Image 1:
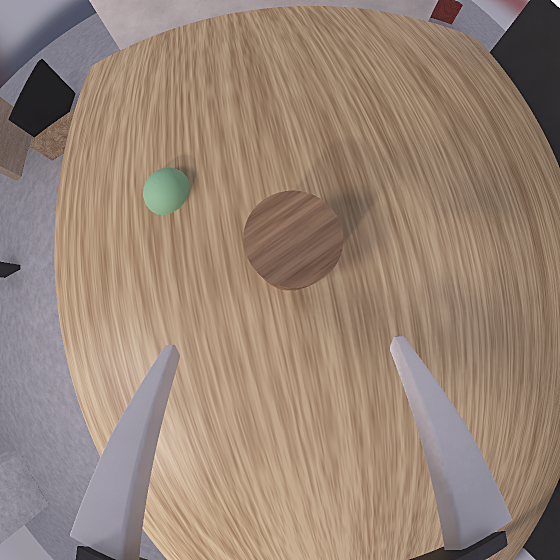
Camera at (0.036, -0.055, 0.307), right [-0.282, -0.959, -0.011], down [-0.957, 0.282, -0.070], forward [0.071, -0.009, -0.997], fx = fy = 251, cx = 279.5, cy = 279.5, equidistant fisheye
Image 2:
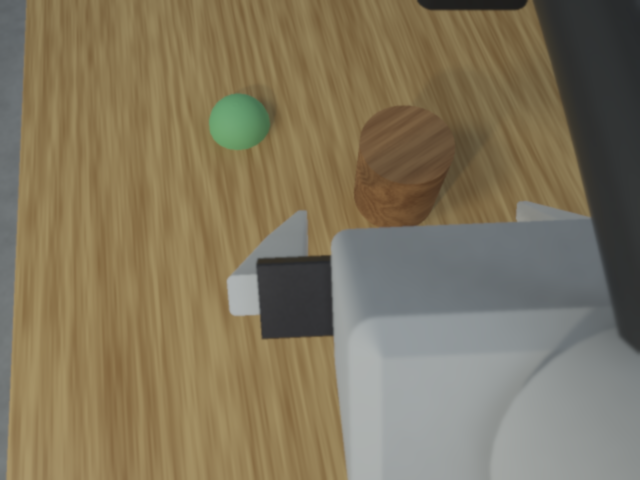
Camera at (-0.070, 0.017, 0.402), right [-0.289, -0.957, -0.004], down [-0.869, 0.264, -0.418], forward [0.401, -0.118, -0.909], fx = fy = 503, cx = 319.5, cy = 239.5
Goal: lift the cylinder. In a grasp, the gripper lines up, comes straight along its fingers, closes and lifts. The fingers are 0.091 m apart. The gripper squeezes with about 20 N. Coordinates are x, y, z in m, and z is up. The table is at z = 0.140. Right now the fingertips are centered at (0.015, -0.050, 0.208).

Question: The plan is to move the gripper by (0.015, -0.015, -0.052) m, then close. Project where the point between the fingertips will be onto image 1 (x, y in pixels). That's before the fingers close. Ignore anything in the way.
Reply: (301, 302)

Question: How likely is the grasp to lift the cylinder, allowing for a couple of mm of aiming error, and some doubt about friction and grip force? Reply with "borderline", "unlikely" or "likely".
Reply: unlikely
